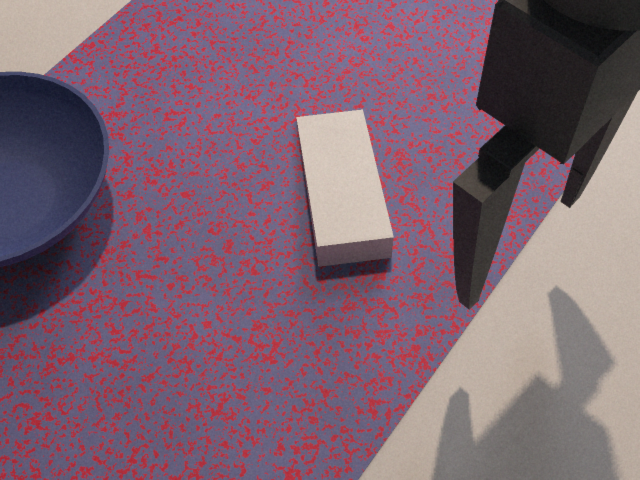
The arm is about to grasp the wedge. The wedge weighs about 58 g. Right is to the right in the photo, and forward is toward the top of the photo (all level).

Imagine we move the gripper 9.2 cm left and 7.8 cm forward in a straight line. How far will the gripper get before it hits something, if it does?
All the way
